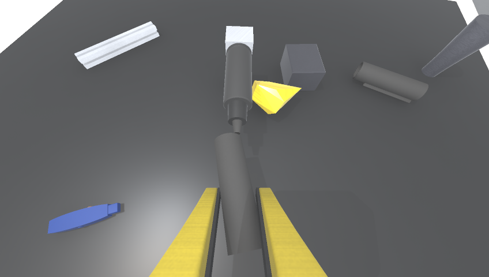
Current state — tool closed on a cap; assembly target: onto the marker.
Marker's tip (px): (237, 133)
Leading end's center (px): (227, 140)
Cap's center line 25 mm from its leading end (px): (235, 186)
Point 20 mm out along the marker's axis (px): (236, 171)
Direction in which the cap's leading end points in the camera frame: [-0.18, -0.83, 0.53]
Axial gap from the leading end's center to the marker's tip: 3 mm
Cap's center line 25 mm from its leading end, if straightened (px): (225, 188)
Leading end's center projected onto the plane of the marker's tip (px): (228, 135)

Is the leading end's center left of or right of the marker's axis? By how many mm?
5 mm left

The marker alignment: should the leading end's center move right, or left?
Right

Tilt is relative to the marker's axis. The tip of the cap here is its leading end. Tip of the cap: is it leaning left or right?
Left.

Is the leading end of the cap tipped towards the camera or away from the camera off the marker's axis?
Away

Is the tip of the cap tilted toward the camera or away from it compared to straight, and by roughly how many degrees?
Away from the camera, 8.1°
